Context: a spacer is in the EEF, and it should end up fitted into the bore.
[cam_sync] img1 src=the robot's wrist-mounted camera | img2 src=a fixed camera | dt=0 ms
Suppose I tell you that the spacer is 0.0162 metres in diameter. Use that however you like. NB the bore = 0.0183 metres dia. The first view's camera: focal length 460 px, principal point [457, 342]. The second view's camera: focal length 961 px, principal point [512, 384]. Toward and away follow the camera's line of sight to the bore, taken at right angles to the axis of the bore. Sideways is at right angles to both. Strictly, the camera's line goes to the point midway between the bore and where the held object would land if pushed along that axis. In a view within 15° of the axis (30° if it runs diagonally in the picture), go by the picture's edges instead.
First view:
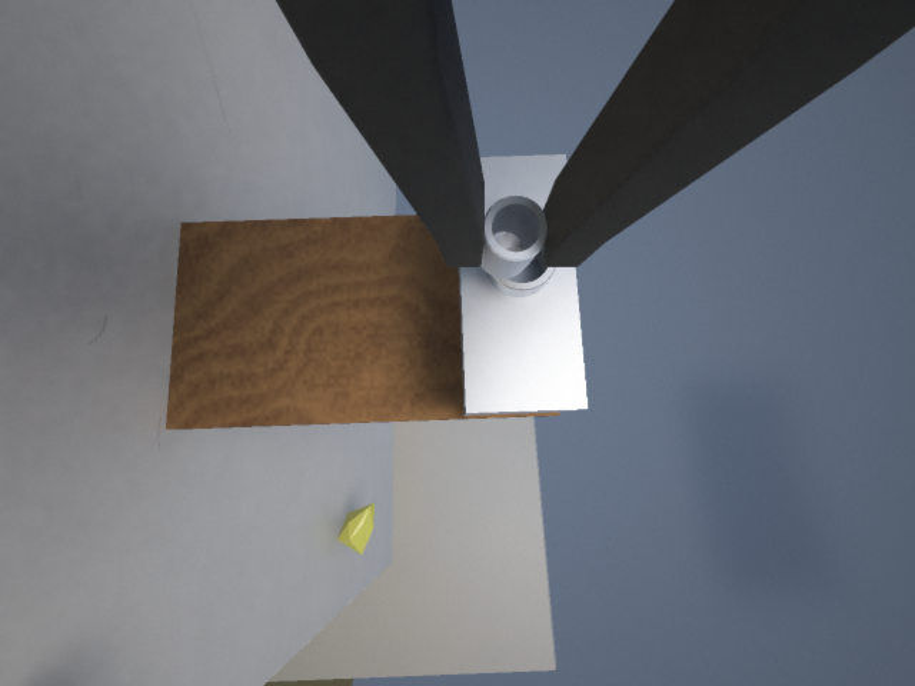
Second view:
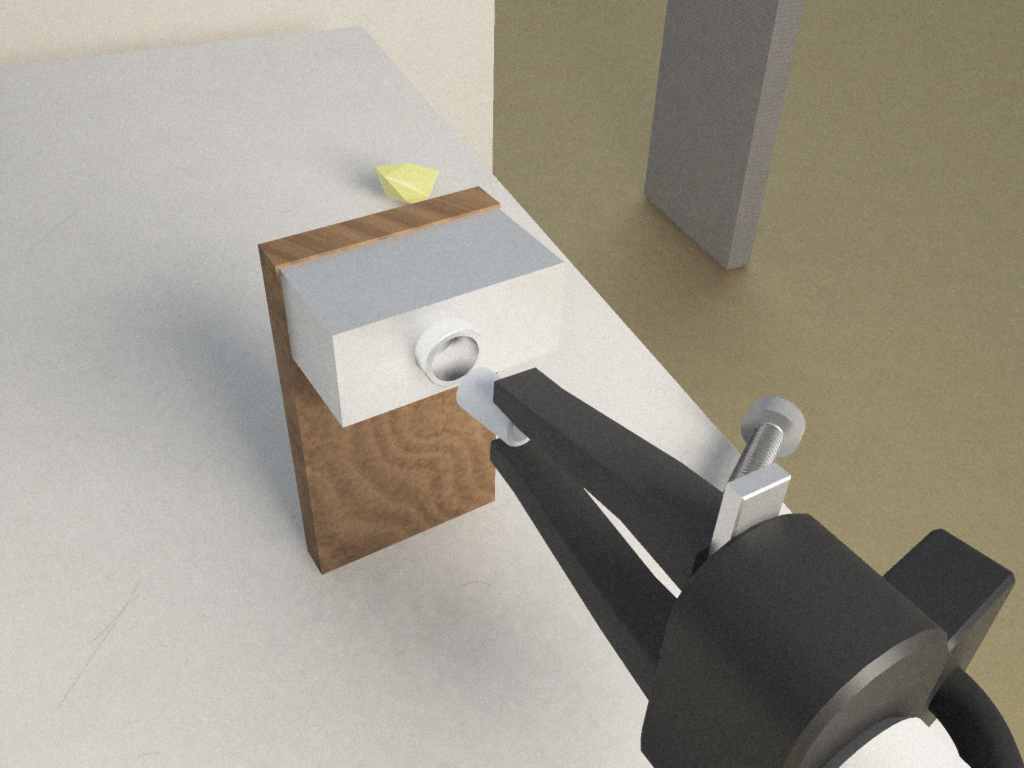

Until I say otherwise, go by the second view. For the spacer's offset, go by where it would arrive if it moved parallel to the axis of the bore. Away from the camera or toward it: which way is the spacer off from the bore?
away

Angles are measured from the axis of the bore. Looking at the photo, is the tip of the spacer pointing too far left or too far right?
It's pointing too far left.

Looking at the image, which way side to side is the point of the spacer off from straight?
Left
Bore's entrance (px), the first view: [521, 255]
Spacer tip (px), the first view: [503, 251]
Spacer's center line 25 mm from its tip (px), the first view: [515, 228]
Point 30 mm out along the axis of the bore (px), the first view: [538, 213]
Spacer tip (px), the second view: [475, 387]
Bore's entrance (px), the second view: [455, 358]
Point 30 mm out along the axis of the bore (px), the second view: [501, 408]
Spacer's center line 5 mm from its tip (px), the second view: [484, 394]
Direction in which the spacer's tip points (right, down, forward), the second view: [-0.65, -0.48, 0.59]
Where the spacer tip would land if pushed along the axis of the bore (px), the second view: [461, 372]
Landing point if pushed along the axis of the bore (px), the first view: [500, 262]

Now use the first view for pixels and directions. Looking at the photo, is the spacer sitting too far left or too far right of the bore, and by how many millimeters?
Too far left, 5.7 mm

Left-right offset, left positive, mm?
5.7 mm

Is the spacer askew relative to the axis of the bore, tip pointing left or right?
Left
